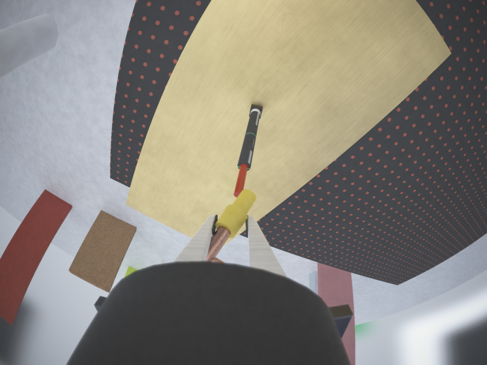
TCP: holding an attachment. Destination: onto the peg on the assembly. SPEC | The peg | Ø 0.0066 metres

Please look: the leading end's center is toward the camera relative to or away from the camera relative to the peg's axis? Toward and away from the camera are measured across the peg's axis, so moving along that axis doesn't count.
toward

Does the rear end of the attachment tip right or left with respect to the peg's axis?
left

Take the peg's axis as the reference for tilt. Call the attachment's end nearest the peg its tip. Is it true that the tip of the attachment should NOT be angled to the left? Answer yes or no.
no
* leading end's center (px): (249, 195)
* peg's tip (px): (237, 194)
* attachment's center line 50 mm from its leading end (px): (211, 249)
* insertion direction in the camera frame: [0.14, -0.69, 0.71]
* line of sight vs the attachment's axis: 52°
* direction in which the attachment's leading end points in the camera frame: [0.46, -0.62, 0.64]
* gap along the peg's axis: 3 mm
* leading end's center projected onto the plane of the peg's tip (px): (249, 192)
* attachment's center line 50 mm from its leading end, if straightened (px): (238, 257)
